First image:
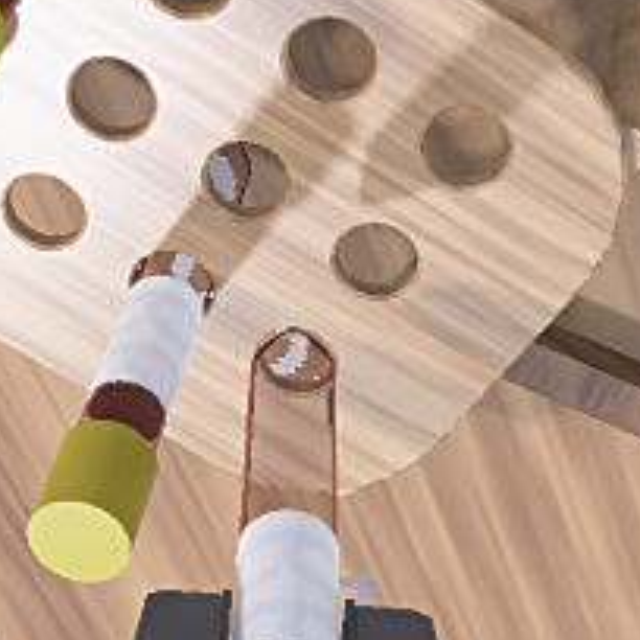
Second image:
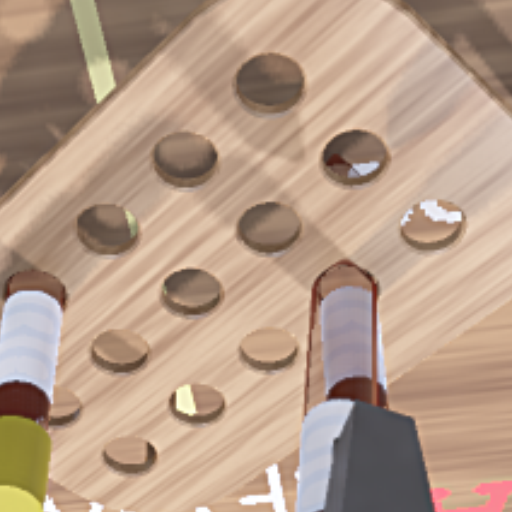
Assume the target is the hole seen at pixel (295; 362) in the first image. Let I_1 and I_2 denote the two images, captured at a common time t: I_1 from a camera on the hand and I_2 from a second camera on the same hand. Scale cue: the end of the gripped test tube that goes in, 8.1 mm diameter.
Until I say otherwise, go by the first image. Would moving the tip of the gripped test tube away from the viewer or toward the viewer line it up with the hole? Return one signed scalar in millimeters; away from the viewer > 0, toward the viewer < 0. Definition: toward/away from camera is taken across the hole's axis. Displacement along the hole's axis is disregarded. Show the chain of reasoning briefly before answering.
The first image: tip at (293, 335), hole at (295, 362)
The second image: tip at (345, 265), hole at (432, 228)
Let g be the gap along the axis, d the offset away from the first image's camera, and s the offset to the right in the first image
s ≈ -1.0 mm
In the first image it looks -2.5 mm out along the axis: 0.6 g + 0.8 d = -2.5
In the second image it looks -11.6 mm across the axis (right is positive): 0.79 d + 0.62 s = -11.6
Solving: g = 14.4 mm, d = -13.9 mm
Final answer: +13.9
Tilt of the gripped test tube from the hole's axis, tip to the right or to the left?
left
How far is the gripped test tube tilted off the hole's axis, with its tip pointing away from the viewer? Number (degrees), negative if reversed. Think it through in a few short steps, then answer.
If it were straight, the gripped test tube would be seen about 36° from end-on
It's seen about 28° from end-on
Its rear end leans 36 - 28 = 8° toward the viewer, so its tip points away from the viewer
Final answer: +8
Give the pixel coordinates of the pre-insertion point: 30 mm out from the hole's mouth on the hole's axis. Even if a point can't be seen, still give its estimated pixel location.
(247, 541)
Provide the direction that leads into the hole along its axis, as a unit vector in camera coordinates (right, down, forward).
[0.21, -0.69, 0.70]
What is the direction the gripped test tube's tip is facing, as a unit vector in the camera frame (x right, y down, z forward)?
[0.07, -0.61, 0.79]
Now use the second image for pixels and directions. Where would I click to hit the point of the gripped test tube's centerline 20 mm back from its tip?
(342, 347)
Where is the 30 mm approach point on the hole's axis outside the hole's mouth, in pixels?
(455, 375)
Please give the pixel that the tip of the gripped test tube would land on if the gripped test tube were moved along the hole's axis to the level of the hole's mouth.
(339, 197)
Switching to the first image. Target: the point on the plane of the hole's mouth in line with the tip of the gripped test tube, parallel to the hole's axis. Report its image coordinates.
(315, 254)
